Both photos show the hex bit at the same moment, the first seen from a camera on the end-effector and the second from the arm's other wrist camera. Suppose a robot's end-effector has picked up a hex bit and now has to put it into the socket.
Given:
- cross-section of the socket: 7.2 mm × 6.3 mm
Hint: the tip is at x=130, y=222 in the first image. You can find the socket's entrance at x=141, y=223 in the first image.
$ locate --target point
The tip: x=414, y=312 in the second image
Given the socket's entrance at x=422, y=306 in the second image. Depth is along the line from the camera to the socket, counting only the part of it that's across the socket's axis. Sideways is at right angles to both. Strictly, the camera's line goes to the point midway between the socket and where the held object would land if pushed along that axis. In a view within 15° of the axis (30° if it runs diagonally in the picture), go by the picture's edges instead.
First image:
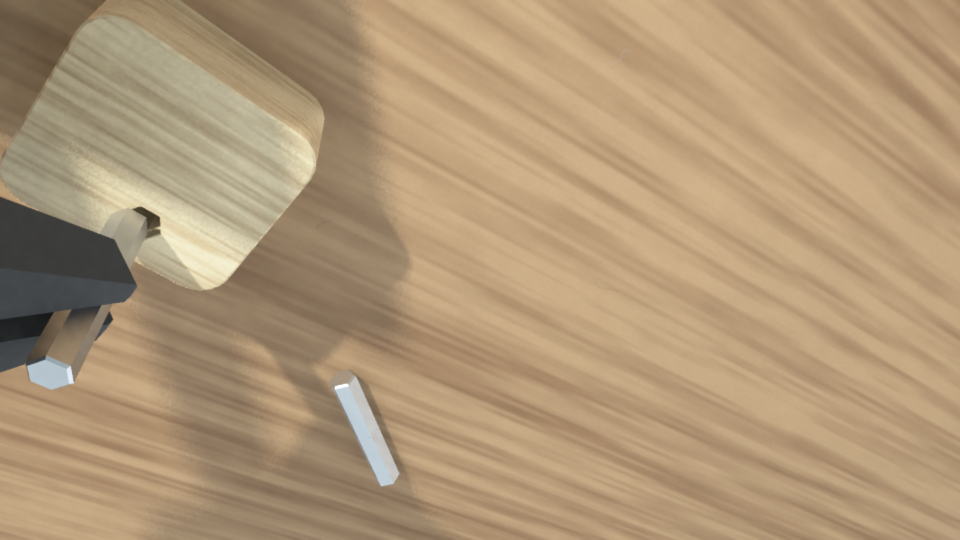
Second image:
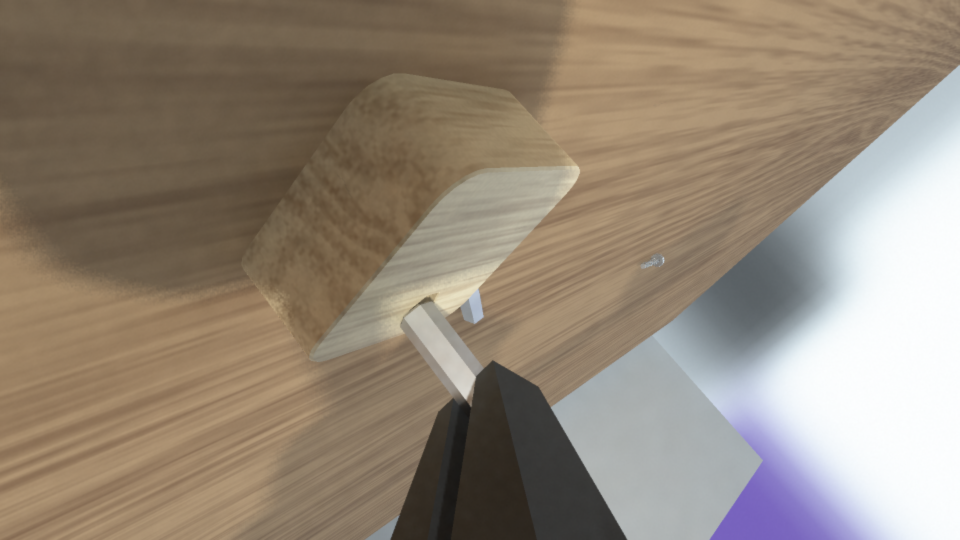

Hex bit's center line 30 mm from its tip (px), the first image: x=71, y=332
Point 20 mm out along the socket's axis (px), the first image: x=107, y=290
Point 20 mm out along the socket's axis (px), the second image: x=496, y=399
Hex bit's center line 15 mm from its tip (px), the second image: x=468, y=383
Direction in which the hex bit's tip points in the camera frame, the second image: [-0.61, -0.76, 0.24]
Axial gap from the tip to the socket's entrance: 0.2 mm
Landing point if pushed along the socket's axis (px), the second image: x=413, y=311
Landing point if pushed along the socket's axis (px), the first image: x=130, y=221
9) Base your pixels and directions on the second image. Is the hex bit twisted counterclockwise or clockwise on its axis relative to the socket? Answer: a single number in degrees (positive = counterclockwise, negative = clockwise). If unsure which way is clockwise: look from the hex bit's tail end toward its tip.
+0.9
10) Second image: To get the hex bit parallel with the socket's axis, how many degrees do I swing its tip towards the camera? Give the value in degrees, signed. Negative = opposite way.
-0.7
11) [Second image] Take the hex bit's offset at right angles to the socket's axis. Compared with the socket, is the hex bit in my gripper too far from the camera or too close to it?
It's too close to the camera.
